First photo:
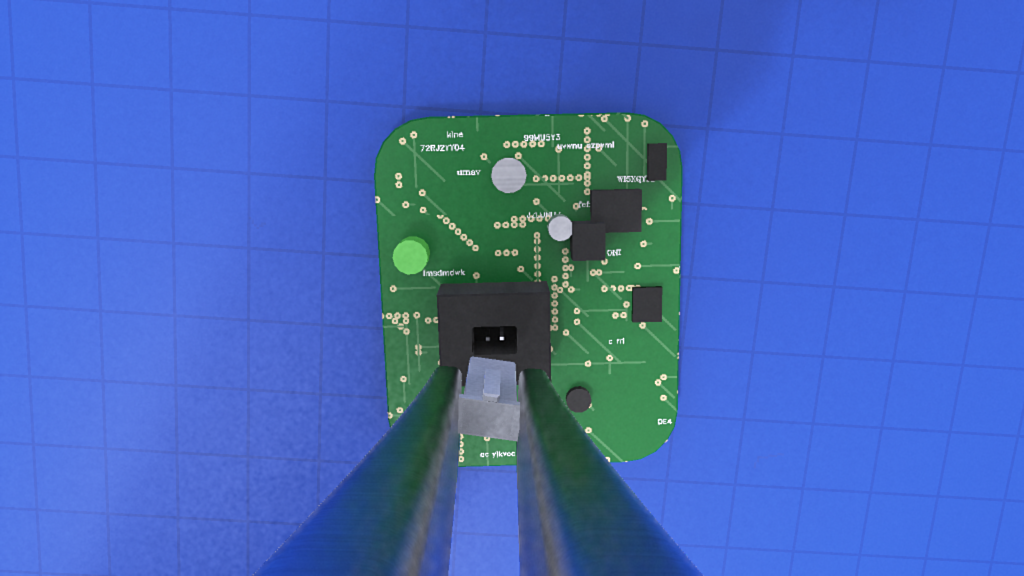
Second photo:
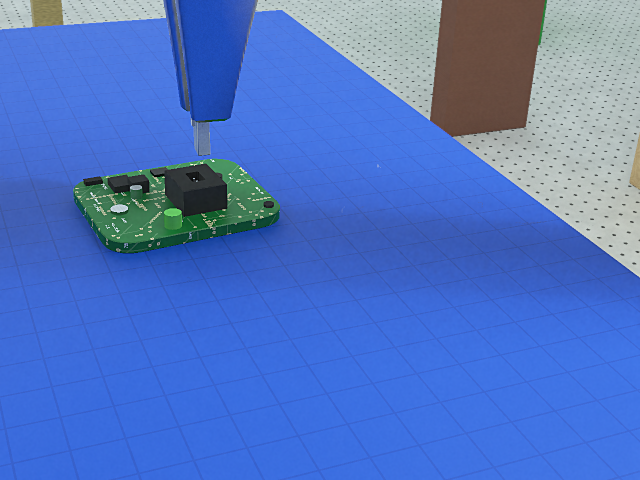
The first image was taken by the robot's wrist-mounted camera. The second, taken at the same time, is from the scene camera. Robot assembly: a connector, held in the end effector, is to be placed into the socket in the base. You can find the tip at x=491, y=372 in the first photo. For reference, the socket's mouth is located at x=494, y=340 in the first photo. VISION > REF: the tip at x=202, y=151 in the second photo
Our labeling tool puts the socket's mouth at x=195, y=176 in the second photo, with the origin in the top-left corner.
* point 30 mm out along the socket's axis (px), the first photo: x=493, y=386
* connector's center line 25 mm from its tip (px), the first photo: x=488, y=413
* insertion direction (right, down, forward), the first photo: [-0.02, -0.20, 0.98]
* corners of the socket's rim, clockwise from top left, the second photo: x=184, y=173, x=197, y=171, x=206, y=179, x=192, y=182
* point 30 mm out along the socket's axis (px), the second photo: x=194, y=112
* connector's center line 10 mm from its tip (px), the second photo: x=201, y=130
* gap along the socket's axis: 11.7 mm
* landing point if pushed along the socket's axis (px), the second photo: x=202, y=176
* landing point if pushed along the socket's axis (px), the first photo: x=491, y=355
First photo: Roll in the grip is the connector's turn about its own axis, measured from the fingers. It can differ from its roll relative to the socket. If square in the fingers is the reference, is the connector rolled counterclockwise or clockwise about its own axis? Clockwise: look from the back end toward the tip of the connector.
clockwise
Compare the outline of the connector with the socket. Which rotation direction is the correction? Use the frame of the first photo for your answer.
Counterclockwise
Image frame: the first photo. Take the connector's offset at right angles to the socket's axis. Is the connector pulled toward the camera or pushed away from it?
pushed
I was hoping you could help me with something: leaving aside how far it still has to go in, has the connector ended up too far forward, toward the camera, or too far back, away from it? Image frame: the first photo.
back
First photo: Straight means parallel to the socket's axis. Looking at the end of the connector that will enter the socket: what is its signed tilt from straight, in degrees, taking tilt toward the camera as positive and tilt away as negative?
-2°
